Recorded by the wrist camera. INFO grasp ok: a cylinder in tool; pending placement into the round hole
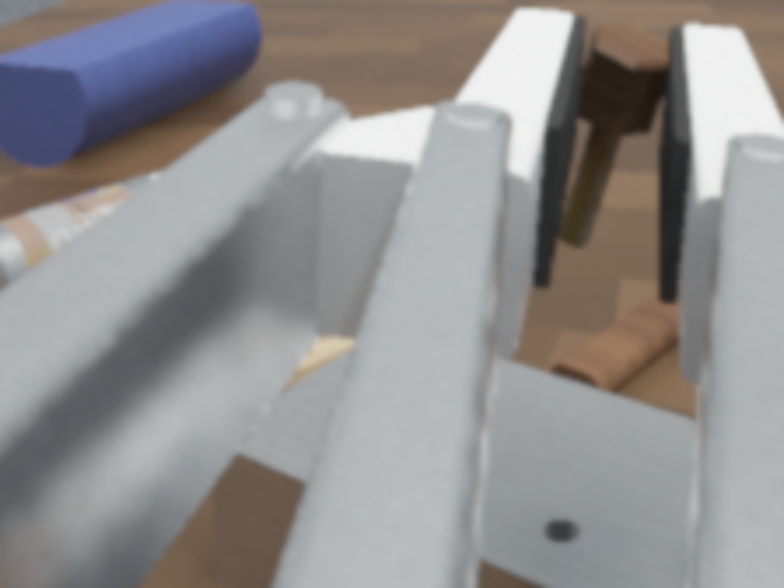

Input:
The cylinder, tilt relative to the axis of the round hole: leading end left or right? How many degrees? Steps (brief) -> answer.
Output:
Leading end at (573, 237)
20 mm back along its center line: (616, 99)
If it were straight, that would be at (572, 77)
The difference has a component of 43.3 px right
At about 8.48 px/mm, that's 43.3 / 8.48 = 5.1 mm
Its back end leans asin(5.1 / 20) = 15° that way, so its leading end points left
So: 15° left
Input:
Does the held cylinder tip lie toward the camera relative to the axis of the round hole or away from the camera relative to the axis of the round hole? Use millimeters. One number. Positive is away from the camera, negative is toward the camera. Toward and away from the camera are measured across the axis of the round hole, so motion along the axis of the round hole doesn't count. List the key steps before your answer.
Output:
Leading end at (573, 237), round hole at (561, 530)
Gap along the axis ≈ 36.7 mm
Pushed straight in, it lands at (575, 515)
Its miss has a component of 15.6 px away from the camera
Scale that way ≈ 5.18 px/mm
Offset = 15.6 / 5.18 = 3.0 mm
So: 3.0
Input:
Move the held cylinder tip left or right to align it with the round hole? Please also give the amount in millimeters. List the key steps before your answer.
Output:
Leading end at (573, 237), round hole at (561, 530)
Gap along the axis ≈ 36.7 mm
Pushed straight in, it lands at (575, 515)
Its miss has a component of 14.5 px right
Scale that way ≈ 8.01 px/mm
Offset = 14.5 / 8.01 = 1.8 mm
So: 1.8 mm left
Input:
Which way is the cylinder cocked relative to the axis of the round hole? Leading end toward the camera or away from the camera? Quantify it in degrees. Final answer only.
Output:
15° away
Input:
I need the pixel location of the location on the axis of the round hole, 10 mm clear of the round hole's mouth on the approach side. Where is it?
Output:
(560, 455)
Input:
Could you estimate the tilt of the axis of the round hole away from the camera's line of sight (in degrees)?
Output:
55
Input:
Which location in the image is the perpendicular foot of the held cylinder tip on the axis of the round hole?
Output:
(558, 247)
